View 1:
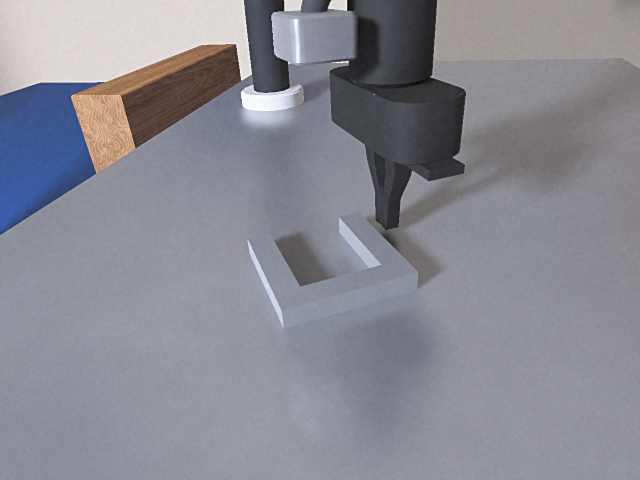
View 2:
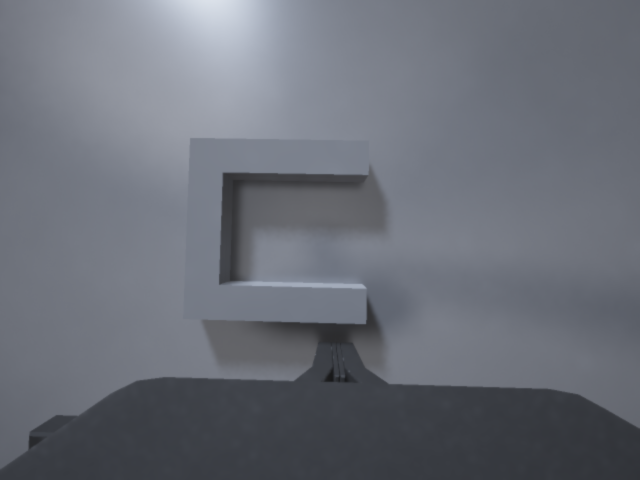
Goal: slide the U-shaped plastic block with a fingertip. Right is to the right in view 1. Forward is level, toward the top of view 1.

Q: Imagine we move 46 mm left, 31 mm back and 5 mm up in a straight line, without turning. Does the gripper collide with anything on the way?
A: Yes
